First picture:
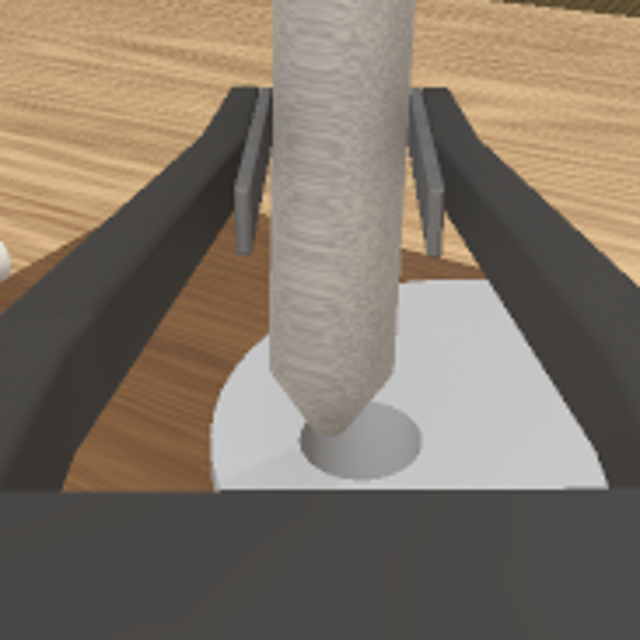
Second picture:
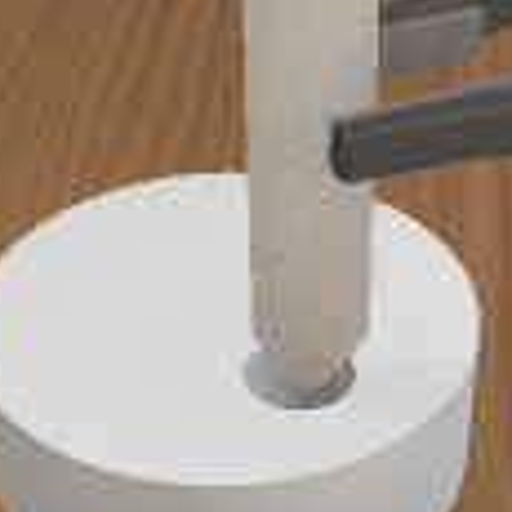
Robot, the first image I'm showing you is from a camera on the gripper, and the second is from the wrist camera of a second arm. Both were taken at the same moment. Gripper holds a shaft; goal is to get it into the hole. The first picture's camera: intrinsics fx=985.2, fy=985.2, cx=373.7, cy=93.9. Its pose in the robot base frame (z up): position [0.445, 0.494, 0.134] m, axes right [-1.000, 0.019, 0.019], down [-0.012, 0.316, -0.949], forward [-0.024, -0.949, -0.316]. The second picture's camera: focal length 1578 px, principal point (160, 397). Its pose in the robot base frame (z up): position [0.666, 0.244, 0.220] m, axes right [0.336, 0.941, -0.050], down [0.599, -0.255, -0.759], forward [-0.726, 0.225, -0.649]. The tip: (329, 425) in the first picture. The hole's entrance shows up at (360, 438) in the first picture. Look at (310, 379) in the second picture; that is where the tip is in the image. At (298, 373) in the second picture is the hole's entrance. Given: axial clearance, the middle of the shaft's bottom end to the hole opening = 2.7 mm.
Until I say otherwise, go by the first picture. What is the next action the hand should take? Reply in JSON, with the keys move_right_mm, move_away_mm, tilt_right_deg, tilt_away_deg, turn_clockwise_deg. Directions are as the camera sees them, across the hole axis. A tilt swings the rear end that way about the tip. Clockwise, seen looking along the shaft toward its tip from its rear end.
{"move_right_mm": 5.8, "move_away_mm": -0.1, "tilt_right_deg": -1, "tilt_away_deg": 0, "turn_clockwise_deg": 0}
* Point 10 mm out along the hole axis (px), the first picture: (361, 392)
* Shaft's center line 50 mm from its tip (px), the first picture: (338, 173)
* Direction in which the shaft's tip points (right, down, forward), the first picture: [-0.04, 0.95, 0.31]
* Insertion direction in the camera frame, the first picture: [-0.02, 0.95, 0.32]
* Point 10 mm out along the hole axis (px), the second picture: (299, 333)
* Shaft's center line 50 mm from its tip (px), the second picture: (310, 158)
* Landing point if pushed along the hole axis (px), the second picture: (310, 390)
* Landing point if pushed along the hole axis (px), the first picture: (329, 438)
